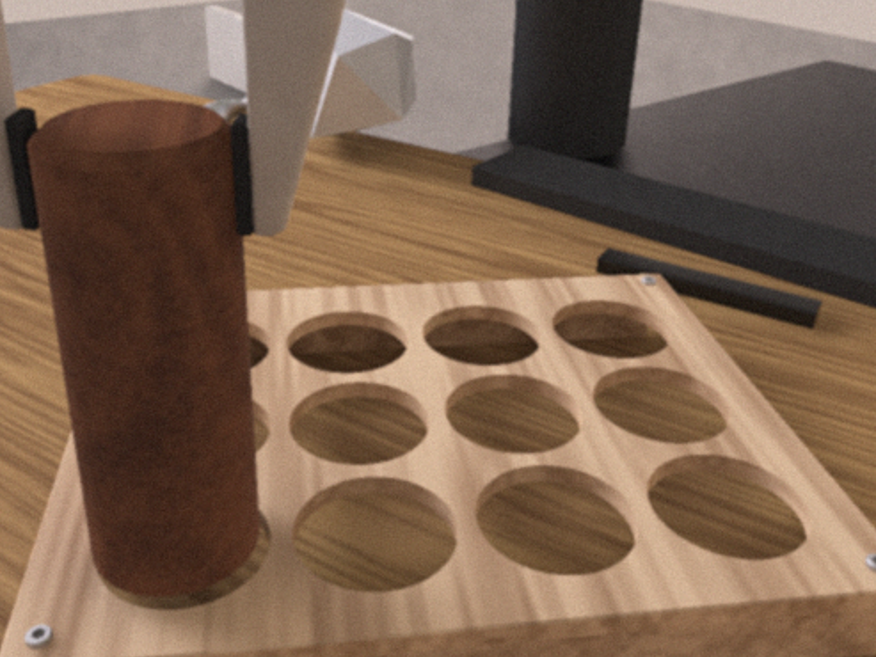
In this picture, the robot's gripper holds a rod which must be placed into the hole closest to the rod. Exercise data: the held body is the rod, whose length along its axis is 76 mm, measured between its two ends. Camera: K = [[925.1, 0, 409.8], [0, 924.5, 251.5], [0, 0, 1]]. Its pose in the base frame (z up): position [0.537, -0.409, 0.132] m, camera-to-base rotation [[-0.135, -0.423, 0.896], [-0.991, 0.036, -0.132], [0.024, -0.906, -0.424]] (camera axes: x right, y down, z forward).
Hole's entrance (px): (185, 544)
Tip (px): (178, 543)
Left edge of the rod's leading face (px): (105, 557)
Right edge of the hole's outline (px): (269, 528)
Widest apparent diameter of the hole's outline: 177 px
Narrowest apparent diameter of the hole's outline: 117 px
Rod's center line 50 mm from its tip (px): (151, 287)
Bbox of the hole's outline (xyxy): [96, 488, 270, 609]
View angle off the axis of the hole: 48°
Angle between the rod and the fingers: 0°
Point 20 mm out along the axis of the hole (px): (175, 450)
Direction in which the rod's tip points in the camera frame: [-0.02, 0.91, 0.42]
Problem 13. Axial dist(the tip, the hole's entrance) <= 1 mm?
Yes
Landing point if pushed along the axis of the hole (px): (178, 544)
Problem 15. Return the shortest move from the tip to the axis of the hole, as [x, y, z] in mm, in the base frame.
[0.0, -1.2, 0.0]
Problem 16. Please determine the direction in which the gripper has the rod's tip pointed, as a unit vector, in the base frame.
[0.00, 0.00, -1.00]
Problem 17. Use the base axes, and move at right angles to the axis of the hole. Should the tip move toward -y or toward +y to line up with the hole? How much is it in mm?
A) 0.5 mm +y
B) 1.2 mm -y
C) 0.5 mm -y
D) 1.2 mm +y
B
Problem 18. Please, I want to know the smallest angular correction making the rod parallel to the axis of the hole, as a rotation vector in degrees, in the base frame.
[0, 0, 0]
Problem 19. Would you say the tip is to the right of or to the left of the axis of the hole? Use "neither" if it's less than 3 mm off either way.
neither
